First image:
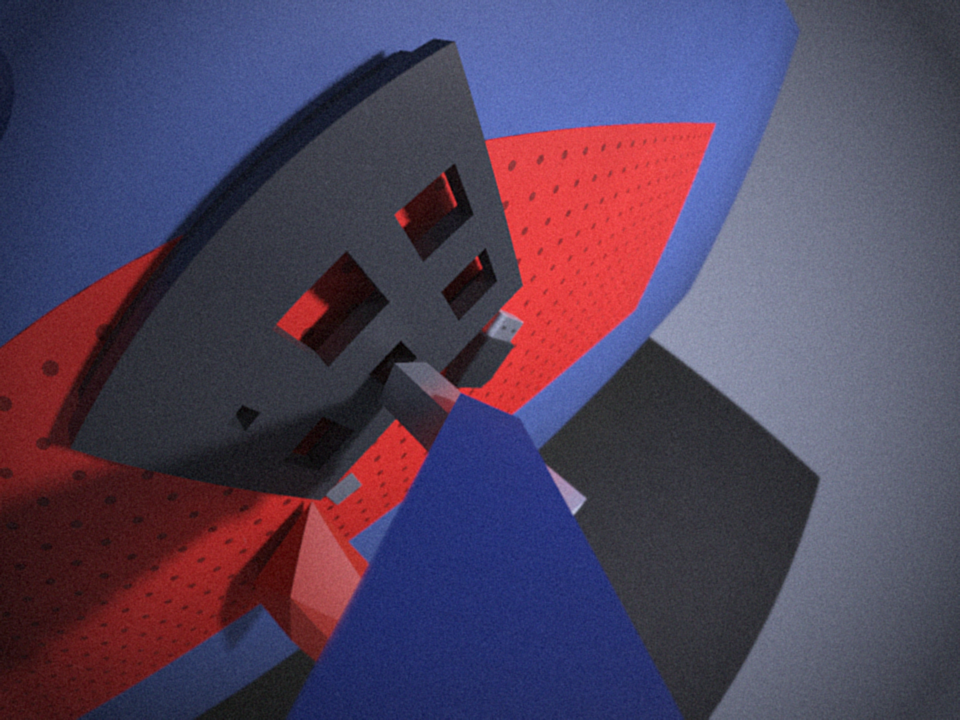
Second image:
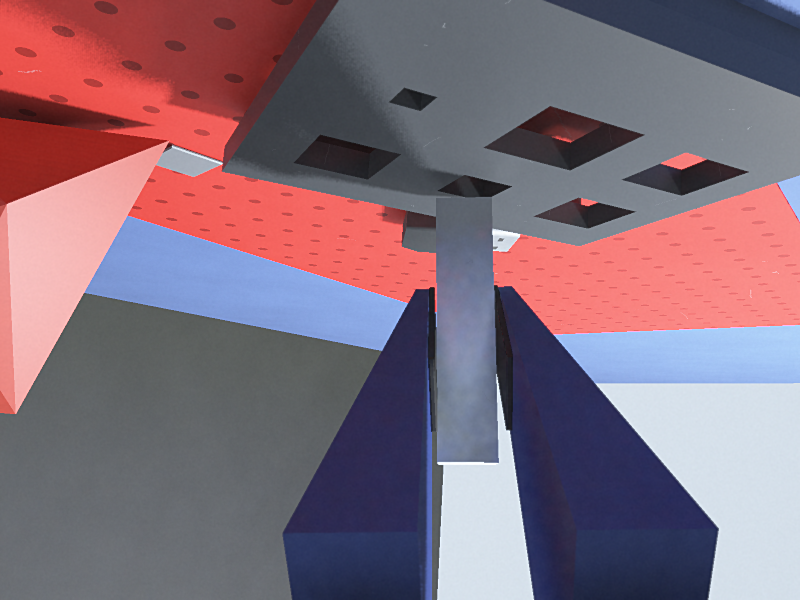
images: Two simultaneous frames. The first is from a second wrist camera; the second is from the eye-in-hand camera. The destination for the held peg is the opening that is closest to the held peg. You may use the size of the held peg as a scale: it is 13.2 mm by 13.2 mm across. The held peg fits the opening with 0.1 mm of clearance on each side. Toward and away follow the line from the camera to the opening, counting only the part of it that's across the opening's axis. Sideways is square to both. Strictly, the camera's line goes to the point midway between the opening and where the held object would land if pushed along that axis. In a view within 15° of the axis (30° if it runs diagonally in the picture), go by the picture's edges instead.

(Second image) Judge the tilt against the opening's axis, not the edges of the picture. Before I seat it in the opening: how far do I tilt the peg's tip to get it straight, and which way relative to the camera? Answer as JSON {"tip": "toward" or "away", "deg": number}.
{"tip": "toward", "deg": 4}
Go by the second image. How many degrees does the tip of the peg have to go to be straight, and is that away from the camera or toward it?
4°, toward the camera
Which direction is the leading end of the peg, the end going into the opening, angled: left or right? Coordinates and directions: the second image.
left
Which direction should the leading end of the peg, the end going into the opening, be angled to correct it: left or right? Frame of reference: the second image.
right
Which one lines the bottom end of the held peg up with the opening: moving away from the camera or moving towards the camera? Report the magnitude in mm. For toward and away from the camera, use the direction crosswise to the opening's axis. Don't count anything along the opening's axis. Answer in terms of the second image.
towards, 1.2 mm
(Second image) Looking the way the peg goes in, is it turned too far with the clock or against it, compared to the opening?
Against it
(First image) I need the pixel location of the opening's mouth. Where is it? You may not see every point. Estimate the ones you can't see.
(394, 365)
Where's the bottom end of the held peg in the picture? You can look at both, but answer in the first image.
(402, 381)
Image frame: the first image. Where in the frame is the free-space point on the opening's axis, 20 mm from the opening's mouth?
(437, 408)
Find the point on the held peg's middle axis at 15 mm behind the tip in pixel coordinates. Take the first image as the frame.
(435, 411)
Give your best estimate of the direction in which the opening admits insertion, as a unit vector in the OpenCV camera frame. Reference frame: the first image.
[-0.70, -0.59, 0.40]
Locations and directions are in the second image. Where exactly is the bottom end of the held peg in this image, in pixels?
(463, 207)
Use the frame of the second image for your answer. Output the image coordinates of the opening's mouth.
(474, 188)
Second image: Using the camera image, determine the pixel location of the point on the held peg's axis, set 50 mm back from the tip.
(466, 412)
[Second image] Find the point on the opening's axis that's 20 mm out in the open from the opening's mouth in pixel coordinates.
(470, 267)
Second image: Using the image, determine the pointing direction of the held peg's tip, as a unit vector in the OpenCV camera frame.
[0.01, -0.97, 0.26]
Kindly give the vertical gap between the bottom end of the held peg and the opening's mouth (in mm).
4.6 mm
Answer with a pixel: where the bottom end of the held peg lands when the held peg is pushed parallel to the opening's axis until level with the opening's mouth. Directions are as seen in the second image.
(464, 190)
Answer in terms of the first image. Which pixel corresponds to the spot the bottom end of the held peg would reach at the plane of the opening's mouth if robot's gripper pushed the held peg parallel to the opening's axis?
(393, 371)
